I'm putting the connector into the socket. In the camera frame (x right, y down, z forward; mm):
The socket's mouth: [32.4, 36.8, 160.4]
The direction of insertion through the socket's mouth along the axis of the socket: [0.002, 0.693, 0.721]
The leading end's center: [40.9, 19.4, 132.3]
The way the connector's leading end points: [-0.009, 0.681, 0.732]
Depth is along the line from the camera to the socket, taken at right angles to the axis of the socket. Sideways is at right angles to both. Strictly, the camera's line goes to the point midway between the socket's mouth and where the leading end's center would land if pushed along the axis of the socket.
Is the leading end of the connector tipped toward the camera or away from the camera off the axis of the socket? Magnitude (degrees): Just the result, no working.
Away, 1°
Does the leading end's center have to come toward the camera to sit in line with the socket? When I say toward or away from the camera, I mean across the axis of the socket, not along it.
No
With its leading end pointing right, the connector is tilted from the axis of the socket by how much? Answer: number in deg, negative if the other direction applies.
-1
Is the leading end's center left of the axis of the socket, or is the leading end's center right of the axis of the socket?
Right
